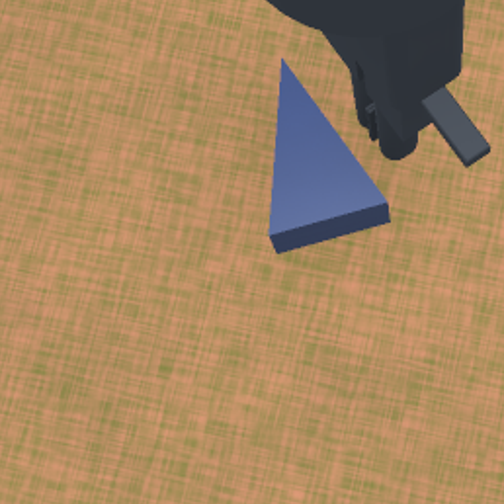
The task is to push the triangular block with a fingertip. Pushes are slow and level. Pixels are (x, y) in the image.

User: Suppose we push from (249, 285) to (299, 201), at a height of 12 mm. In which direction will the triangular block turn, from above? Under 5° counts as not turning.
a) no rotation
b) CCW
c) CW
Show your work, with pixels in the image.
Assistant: In the image, it goes mostly up.
The center of mass is at (315, 175).
The push's line passes through the center of mass.
Pushing up, through the center of mass, slides it with almost no turn.
Answer: a
